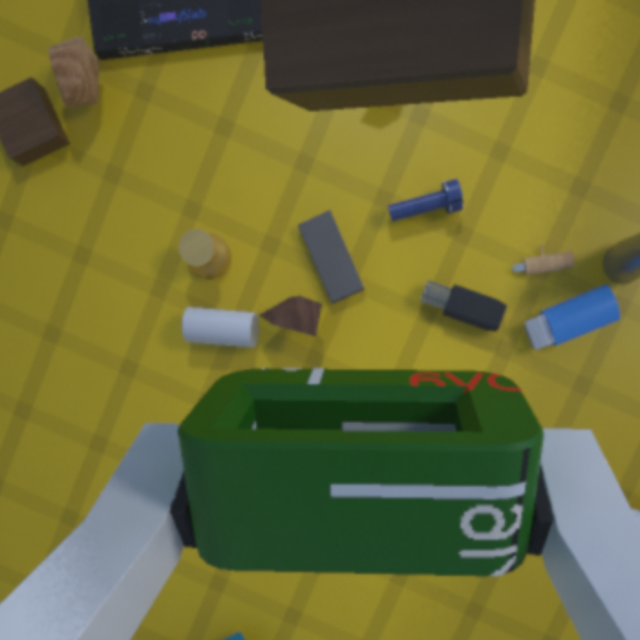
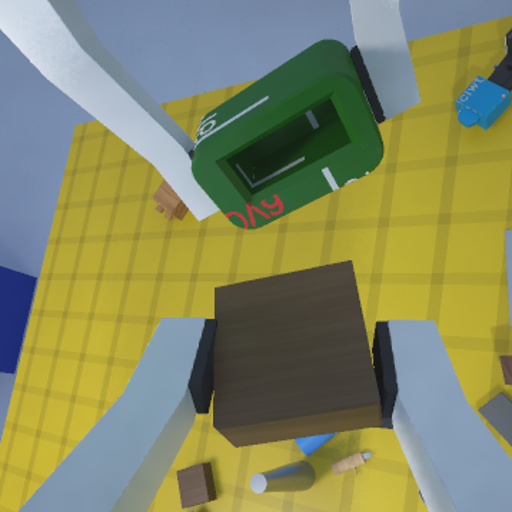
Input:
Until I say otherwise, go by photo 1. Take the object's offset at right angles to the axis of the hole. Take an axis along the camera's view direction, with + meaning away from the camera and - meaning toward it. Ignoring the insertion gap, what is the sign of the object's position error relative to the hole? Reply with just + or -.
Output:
+

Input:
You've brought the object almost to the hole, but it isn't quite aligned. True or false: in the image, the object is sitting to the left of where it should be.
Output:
False

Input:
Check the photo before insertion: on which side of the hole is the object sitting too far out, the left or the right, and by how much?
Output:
The right, 6.4 mm

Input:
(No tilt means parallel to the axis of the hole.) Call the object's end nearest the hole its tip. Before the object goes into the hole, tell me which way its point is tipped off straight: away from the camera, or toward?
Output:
Toward
